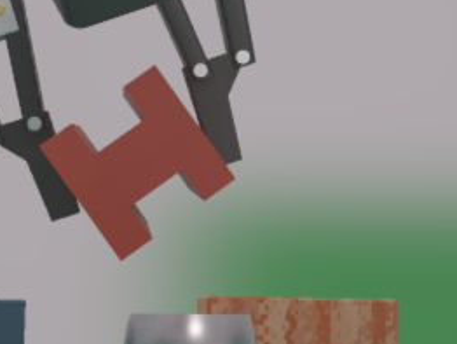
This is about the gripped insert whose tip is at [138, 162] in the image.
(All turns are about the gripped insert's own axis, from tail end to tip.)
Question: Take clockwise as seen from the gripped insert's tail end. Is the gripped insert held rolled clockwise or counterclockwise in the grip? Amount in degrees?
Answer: Clockwise, 18 degrees

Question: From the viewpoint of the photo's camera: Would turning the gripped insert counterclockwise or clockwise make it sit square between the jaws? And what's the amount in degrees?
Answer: Clockwise, 18 degrees
